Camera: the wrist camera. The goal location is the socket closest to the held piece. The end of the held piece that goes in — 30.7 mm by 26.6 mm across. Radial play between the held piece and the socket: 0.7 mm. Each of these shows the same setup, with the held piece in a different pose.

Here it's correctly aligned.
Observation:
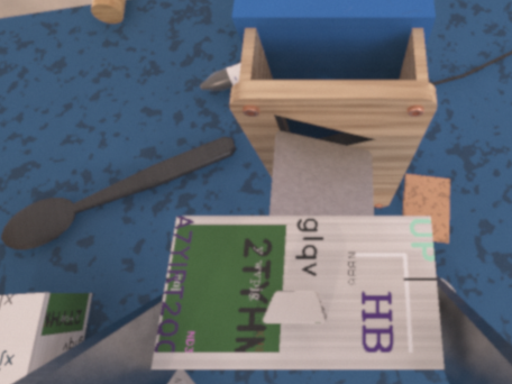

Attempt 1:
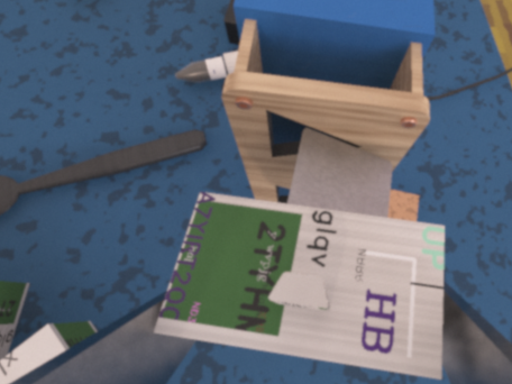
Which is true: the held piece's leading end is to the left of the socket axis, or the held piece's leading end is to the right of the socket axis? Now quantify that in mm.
11.3 mm right
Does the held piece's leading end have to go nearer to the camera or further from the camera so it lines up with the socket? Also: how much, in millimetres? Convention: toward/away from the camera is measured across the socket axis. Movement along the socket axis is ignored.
3.6 mm nearer
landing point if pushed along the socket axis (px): [336, 148]

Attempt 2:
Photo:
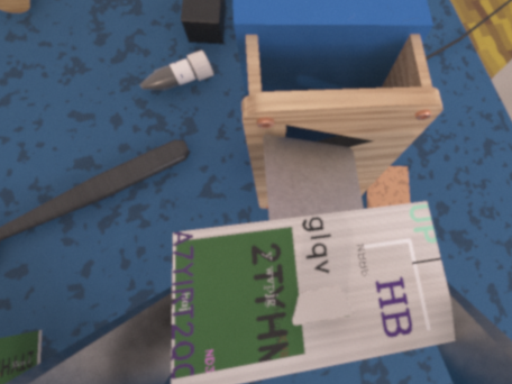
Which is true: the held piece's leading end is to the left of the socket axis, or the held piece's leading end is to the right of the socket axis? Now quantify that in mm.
6.3 mm left
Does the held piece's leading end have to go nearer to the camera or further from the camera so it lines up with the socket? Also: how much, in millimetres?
0.7 mm further
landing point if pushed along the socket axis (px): [295, 146]
